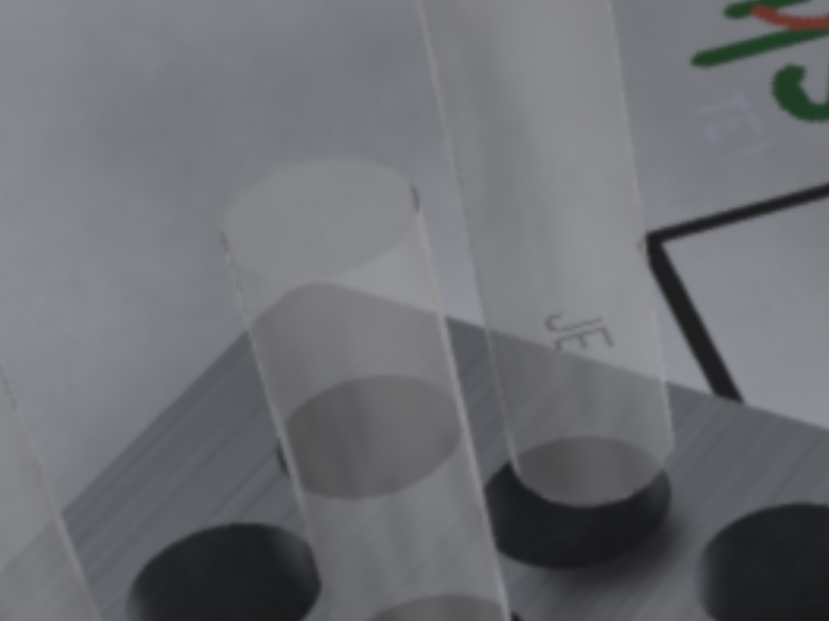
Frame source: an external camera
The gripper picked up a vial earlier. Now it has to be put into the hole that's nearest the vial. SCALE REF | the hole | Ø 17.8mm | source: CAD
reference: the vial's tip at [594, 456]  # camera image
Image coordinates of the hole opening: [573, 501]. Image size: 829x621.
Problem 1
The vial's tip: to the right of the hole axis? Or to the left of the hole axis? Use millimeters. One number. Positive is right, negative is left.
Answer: 2.5

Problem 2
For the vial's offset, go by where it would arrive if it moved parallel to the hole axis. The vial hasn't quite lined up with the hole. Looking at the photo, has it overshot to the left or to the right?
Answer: It has overshot to the right.
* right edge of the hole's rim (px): [670, 484]
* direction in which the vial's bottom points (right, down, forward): [0.10, 0.67, 0.73]
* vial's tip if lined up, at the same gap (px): [566, 460]
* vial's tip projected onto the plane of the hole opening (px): [601, 497]
